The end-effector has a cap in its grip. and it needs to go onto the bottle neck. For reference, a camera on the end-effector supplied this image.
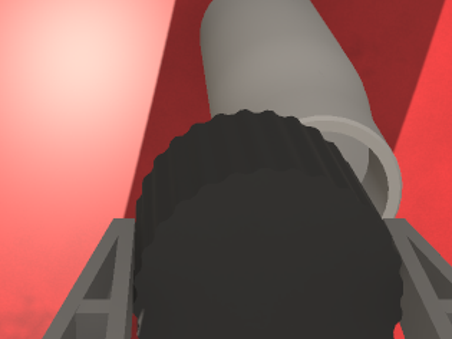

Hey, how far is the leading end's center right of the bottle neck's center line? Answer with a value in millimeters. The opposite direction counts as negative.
-15

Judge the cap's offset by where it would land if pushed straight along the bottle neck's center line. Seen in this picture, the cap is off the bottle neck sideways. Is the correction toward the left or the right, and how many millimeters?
Toward the right, 15 mm

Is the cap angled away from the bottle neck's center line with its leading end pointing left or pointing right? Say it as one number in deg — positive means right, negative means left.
-2.3

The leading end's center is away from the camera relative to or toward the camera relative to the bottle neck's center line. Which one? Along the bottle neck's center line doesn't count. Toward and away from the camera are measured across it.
toward

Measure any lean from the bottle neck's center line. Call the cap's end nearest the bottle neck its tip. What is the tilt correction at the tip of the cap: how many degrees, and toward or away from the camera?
3.4° toward the camera

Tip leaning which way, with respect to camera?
Away from the camera.
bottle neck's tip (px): (321,194)
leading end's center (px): (249,219)
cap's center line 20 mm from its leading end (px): (268,291)
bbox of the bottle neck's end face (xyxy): [241, 120, 399, 265]
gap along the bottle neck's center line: 22 mm
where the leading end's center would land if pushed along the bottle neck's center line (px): (235,153)
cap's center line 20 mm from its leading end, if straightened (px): (265,300)
